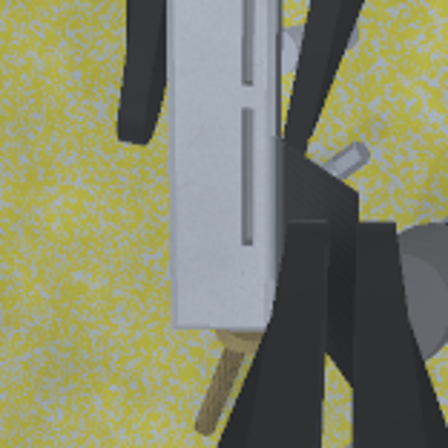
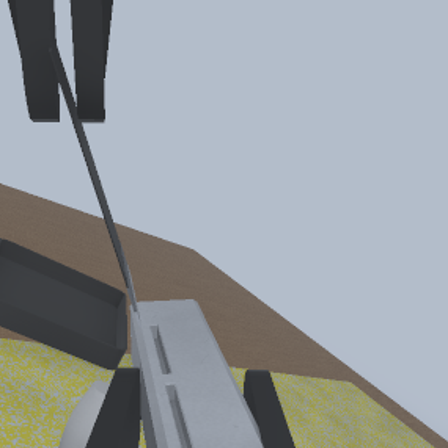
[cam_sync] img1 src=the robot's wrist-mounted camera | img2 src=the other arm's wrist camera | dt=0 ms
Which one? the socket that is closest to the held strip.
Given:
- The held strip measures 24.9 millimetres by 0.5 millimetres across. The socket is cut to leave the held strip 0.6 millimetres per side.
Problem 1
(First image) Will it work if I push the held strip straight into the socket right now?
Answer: No. Swing the held strip's tail end 12.4° left and 11.3° farther from the camera, pivoting on its tip. Move the held strip 5.7 mm left. Then slide it straight in.

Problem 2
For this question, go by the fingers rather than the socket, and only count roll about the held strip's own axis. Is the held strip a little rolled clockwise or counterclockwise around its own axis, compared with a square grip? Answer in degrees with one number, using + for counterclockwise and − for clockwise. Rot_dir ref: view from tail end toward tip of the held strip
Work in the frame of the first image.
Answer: 1.0

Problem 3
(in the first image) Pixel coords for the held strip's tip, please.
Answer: (273, 206)

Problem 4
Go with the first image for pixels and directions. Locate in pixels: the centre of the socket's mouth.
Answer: (247, 178)

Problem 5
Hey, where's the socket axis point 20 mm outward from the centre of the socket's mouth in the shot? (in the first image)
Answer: (235, 214)

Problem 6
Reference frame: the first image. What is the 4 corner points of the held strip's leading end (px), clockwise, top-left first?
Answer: (271, 138), (274, 138), (274, 274), (271, 274)

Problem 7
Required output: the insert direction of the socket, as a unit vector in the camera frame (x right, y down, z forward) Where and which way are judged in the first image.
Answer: [-0.05, -0.23, 0.97]

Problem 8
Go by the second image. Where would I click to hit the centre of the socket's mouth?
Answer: (159, 346)

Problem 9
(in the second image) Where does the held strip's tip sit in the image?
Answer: (134, 299)

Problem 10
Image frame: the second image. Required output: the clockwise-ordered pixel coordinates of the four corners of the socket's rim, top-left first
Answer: (150, 324), (157, 324), (171, 373), (163, 373)

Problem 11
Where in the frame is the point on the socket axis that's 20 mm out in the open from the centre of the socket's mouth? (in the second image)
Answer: (159, 267)

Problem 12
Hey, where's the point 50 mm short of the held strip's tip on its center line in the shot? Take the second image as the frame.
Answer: (61, 73)

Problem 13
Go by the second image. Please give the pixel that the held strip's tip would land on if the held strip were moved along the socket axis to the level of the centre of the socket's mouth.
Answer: (136, 346)

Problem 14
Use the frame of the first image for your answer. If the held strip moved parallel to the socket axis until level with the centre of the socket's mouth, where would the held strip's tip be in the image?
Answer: (277, 185)
